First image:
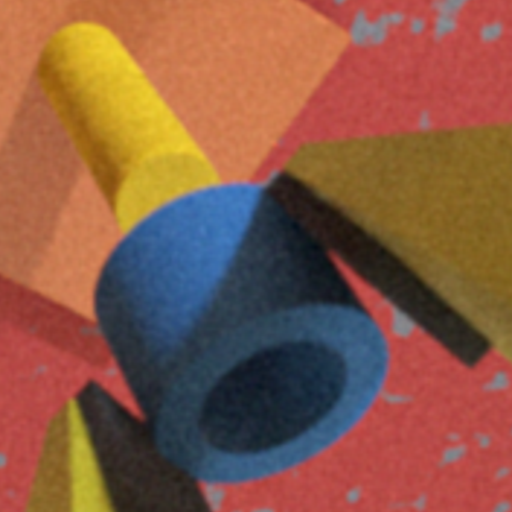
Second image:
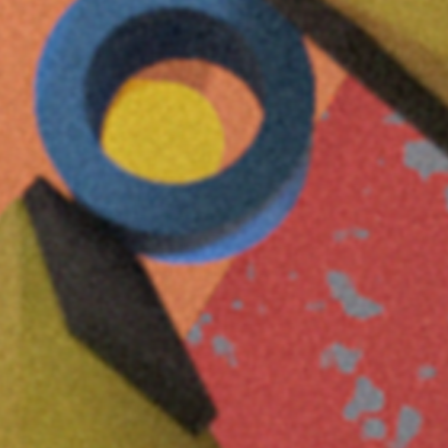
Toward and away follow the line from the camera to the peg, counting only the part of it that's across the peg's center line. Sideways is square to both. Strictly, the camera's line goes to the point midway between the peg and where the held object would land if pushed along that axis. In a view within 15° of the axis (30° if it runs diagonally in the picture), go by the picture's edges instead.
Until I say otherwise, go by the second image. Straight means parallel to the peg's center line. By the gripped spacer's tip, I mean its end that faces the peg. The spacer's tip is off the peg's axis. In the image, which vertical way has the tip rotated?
Down
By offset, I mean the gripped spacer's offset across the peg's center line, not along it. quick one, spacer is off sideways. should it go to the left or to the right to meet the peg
to the left
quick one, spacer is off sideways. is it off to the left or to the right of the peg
to the right
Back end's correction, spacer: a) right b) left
a
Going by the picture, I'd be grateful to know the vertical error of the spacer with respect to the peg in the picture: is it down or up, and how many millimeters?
Up, 0.7 mm
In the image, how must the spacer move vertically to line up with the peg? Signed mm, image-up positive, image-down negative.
-0.7 mm
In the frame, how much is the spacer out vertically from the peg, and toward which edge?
0.7 mm, toward the top edge
